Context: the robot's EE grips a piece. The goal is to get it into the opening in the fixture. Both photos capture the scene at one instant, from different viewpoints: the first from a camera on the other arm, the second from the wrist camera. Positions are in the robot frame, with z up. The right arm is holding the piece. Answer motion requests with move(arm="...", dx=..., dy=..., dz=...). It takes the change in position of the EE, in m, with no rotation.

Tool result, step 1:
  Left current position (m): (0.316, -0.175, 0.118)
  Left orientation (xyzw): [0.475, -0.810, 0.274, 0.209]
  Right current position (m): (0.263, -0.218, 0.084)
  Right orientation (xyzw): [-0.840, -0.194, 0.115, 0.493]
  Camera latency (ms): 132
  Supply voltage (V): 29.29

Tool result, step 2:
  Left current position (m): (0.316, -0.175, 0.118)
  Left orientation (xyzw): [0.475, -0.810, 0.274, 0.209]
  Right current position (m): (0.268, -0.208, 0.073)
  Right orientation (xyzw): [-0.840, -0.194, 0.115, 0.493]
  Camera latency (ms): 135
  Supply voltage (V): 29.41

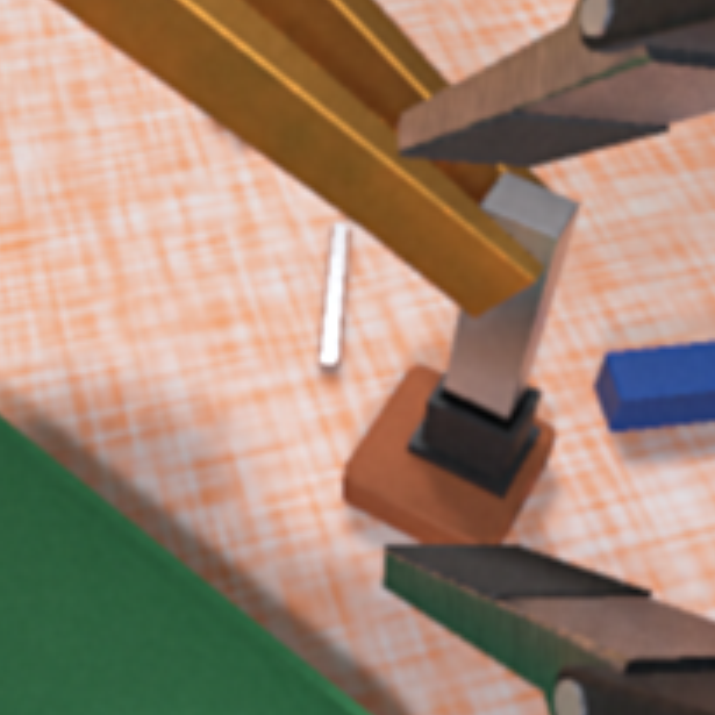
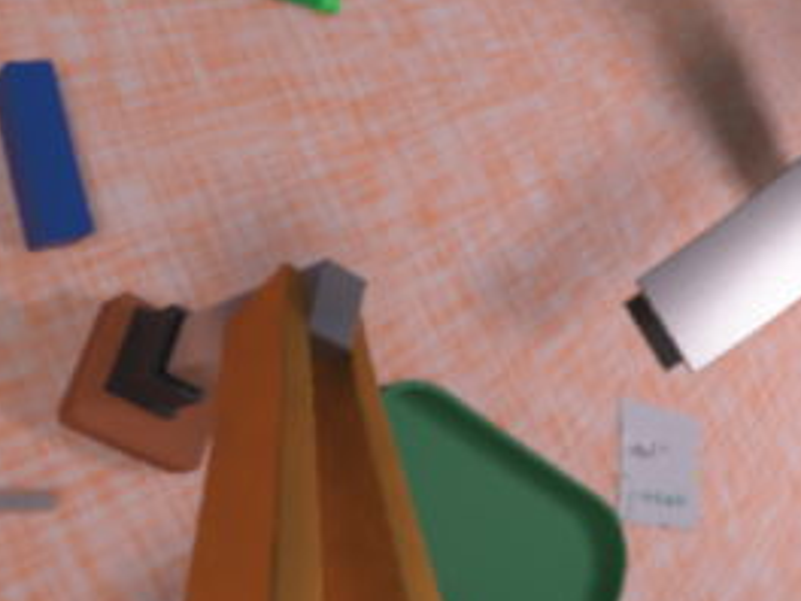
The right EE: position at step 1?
(0.263, -0.218, 0.084)

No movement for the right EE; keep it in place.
move(arm="right", dx=0.000, dy=0.000, dz=0.000)

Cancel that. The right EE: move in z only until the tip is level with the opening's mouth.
move(arm="right", dx=0.000, dy=0.000, dz=-0.003)
